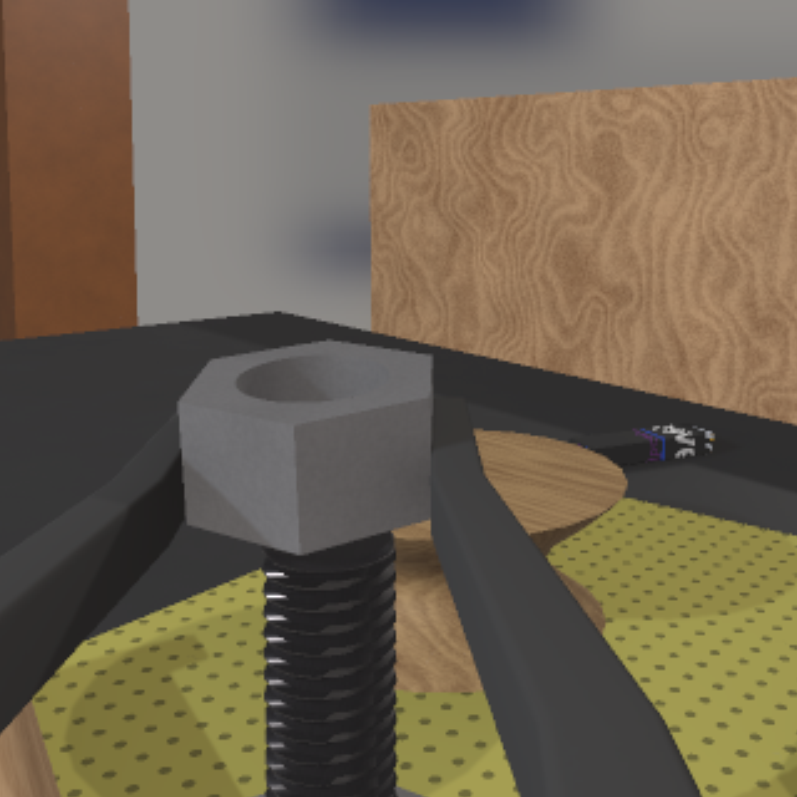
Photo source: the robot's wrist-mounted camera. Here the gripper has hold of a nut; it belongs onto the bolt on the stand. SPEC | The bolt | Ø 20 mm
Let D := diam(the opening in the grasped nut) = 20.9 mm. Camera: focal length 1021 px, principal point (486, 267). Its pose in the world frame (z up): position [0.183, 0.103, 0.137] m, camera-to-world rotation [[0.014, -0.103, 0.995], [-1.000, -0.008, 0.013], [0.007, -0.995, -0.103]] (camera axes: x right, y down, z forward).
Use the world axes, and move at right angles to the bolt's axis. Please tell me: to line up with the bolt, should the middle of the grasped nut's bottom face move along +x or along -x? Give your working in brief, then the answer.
Move right ≈ 1.4 mm, along [0.17, -0.98, 0.00]
Move to the far side ≈ 5.7 mm, along [0.98, 0.17, 0.00]
x: 1.4 × 0.17 + 5.7 × 0.98 = 5.8 mm
=> +x
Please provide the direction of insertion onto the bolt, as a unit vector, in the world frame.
[0.00, 0.00, -1.00]
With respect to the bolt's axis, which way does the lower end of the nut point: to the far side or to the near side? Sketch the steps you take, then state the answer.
If it were straight, the nut would be seen about 72° from end-on
It's seen about 66° from end-on
Its top leans 72 - 66 = 6° to the near side, so its lower end points to the far side
=> far side
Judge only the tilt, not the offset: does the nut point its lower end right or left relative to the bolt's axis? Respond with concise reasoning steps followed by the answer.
Lower end at (318, 493)
10 mm back along its center line: (315, 425)
If it were straight, that would be at (318, 423)
The difference has a component of 2.3 px left
At about 7.32 px/mm, that's 2.3 / 7.32 = 0.3 mm
Its top leans asin(0.3 / 10) = 2° that way, so its lower end points right
=> right
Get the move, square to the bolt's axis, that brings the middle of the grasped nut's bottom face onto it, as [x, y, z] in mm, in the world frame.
[5.8, -0.4, 0.0]
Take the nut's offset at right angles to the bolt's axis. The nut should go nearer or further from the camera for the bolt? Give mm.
Further, 5.7 mm.
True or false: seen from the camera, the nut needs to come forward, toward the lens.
False
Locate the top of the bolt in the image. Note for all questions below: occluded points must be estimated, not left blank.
(329, 537)
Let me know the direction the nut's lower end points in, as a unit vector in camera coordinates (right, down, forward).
[0.01, 0.98, 0.21]
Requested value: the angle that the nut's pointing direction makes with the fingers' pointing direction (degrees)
90
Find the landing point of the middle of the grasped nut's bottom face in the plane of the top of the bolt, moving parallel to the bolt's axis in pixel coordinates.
(319, 552)
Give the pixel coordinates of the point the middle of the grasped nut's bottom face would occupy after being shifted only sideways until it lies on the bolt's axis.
(328, 480)
